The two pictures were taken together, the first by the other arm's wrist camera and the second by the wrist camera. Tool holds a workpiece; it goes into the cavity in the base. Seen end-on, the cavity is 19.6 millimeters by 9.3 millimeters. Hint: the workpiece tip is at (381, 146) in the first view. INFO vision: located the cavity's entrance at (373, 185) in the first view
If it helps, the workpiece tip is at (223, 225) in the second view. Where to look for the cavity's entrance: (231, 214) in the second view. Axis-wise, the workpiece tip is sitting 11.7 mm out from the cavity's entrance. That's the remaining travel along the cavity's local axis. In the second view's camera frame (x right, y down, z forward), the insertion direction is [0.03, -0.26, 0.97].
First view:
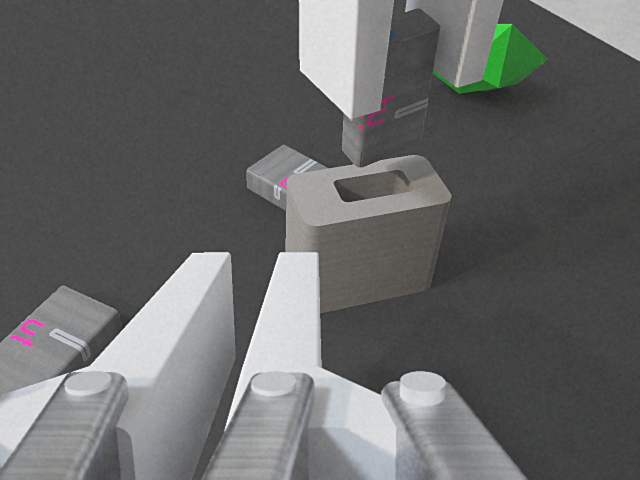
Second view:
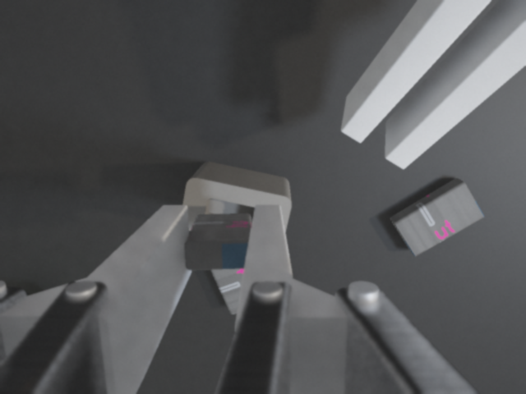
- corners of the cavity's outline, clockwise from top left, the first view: (331, 180), (401, 169), (415, 190), (343, 203)
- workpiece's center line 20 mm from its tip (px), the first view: (388, 80)
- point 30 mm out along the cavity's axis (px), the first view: (386, 83)
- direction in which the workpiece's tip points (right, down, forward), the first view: [-0.01, 0.64, 0.77]
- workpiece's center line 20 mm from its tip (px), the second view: (221, 241)
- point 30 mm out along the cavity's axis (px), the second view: (221, 243)
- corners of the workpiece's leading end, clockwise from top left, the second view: (195, 214), (250, 212), (251, 236), (196, 238)
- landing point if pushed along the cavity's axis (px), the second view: (227, 215)
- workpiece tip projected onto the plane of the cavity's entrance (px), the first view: (376, 183)
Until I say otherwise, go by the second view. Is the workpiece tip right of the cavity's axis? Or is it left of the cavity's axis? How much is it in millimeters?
1 mm left
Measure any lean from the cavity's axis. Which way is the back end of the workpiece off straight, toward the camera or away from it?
Toward the camera, by 6°.
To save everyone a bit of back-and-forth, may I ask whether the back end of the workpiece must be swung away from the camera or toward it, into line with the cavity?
Away
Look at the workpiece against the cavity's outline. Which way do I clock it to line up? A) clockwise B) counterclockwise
A
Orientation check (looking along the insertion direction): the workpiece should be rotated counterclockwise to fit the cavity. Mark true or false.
False
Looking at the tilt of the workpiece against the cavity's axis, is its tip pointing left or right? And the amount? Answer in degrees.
3 deg left
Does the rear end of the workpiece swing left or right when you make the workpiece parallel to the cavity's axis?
left
